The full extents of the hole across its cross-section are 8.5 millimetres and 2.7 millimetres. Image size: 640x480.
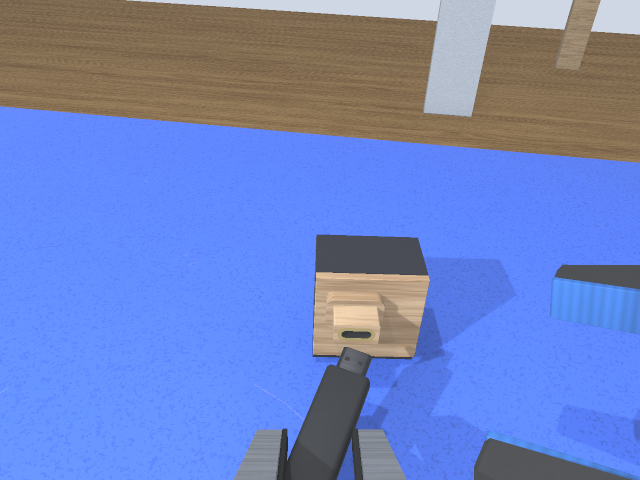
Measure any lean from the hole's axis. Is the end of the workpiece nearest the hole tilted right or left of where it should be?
right
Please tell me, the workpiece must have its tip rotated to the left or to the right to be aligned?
To the left.
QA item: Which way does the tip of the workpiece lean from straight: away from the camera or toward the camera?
The tip leans 17° toward the camera.
